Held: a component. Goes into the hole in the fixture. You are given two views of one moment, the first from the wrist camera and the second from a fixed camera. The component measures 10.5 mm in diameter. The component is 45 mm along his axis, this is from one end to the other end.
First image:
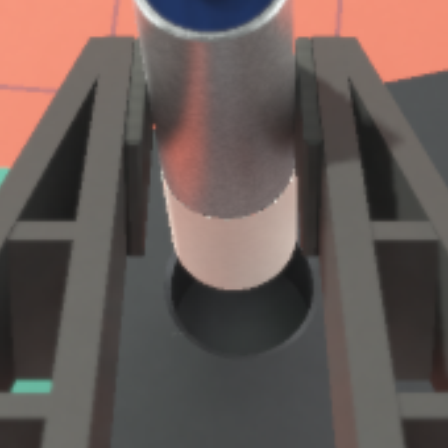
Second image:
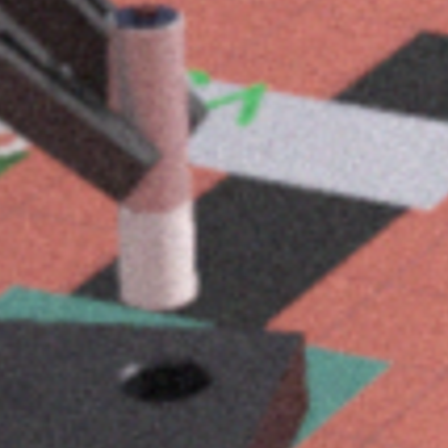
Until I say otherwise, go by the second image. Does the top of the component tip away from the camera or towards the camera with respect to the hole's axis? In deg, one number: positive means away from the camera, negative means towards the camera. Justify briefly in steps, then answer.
Tip at [157, 295]
30 mm back along its center line: [149, 106]
If it were straight, that would be at [140, 107]
The difference has a component of 0.7 px away from the camera
At about 2.82 px/mm, that's 0.7 / 2.82 = 0.2 mm
Its top leans asin(0.2 / 30) = 0° that way
So: 0
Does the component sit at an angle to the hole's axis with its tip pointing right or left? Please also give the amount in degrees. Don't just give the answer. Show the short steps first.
Tip at [157, 295]
30 mm back along its center line: [149, 106]
If it were straight, that would be at [140, 107]
The difference has a component of 9.0 px right
At about 7.14 px/mm, that's 9.0 / 7.14 = 1.3 mm
Its top leans asin(1.3 / 30) = 2° that way, so its tip points left
So: 2 deg left
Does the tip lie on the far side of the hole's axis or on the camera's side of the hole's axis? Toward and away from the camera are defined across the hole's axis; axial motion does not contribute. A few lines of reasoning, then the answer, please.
The second image: tip at [157, 295], hole at [165, 380]
The first image: tip at [234, 233], hole at [242, 284]
Let g be the gap along the axis, d the offset away from the second image's camera, and s the offset to the right in the second image
s ≈ 0.1 mm
In the second image it looks 12.4 mm out along the axis: 0.89 g + 0.46 d = 12.4
In the first image it looks -0.6 mm across the axis (right is positive): -0.88 d - 0.48 s = -0.6
Solving: g = 13.6 mm, d = 0.6 mm
So: far side
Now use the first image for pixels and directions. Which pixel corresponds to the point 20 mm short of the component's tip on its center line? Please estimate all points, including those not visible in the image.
[225, 130]
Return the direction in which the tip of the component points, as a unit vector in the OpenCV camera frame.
[0.04, 0.46, 0.89]
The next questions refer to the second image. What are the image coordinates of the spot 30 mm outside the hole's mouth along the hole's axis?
[148, 196]
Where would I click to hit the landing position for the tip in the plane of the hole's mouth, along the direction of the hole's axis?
[165, 378]
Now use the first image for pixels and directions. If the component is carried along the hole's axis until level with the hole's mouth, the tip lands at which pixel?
[235, 286]
